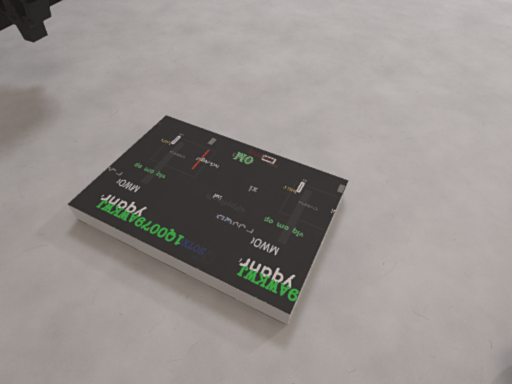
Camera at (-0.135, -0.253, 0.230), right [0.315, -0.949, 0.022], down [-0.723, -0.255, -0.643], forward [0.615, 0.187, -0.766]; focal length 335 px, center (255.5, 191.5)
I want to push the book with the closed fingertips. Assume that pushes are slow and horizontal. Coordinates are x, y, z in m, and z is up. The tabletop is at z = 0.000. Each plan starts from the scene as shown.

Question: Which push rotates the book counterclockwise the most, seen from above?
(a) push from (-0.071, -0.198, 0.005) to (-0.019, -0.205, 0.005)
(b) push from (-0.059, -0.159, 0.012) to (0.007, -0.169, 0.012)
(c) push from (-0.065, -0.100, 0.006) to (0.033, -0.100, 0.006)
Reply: (a)

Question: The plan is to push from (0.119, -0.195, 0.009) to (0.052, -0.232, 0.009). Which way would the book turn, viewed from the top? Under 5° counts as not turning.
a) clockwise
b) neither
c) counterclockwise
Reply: a

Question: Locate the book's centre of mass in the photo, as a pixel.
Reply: (214, 199)
